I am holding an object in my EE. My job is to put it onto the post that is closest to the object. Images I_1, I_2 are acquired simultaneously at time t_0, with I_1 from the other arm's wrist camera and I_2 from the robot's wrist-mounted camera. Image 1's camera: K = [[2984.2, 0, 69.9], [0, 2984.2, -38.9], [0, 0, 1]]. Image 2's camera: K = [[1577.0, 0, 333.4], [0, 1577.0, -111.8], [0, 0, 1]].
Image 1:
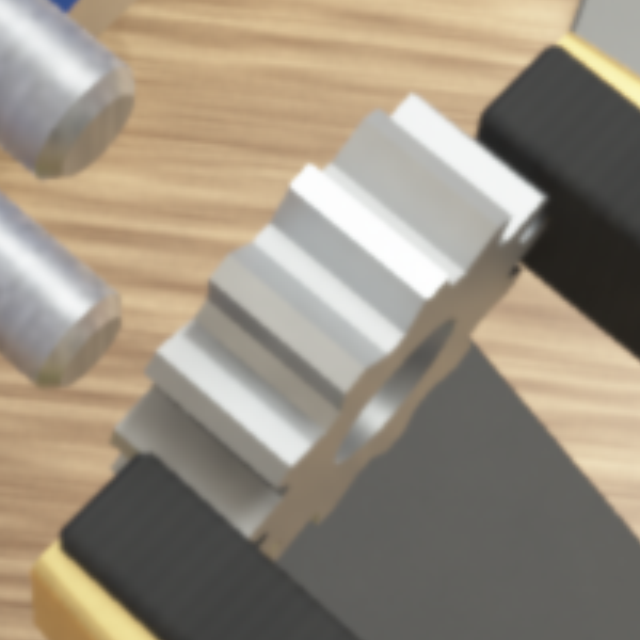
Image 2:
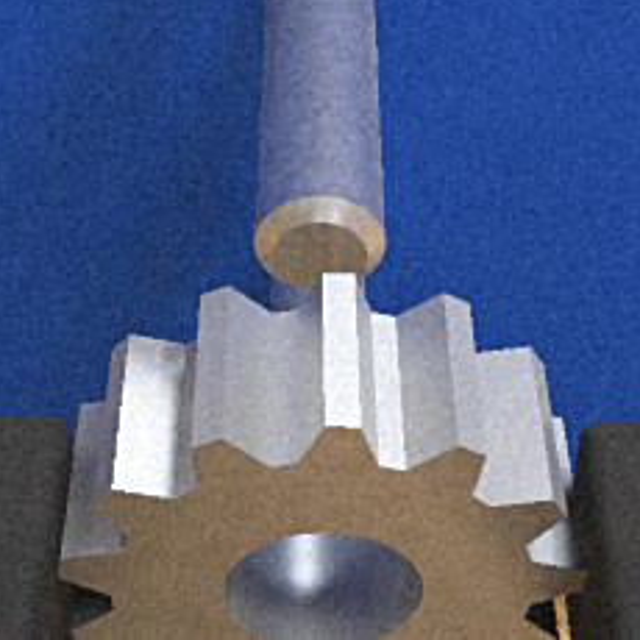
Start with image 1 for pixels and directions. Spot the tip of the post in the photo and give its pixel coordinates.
(98, 135)
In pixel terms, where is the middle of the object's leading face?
(268, 284)
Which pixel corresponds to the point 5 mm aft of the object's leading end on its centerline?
(334, 339)
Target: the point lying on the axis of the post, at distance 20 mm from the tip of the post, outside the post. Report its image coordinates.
(353, 351)
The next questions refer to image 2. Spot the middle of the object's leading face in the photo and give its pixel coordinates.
(320, 439)
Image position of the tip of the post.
(319, 257)
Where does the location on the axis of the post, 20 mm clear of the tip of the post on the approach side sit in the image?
(319, 528)
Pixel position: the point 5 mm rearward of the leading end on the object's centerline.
(321, 515)
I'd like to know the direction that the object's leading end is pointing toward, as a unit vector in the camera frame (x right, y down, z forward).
[-0.02, -0.56, 0.82]
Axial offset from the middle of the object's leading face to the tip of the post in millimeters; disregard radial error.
14 mm
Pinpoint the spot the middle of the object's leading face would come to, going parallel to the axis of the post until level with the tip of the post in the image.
(320, 266)
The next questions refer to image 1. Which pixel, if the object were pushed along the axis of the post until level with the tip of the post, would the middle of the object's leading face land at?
(99, 141)
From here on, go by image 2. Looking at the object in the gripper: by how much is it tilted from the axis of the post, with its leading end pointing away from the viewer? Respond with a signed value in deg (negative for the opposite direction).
-1
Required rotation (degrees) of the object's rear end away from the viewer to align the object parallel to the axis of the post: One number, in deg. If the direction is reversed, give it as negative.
-1
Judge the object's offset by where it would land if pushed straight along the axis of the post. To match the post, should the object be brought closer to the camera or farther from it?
Closer
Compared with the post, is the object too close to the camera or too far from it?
Too far
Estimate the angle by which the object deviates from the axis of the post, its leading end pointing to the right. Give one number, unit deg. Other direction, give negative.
-1
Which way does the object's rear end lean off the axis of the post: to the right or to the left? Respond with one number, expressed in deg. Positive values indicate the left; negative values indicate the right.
-1
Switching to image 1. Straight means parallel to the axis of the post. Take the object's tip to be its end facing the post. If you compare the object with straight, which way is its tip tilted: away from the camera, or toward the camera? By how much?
Toward the camera, 2 degrees
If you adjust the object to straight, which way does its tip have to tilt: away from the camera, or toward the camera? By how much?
Away from the camera, 2 degrees
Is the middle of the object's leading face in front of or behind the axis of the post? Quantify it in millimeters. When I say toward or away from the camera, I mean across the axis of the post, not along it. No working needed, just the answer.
1 mm behind
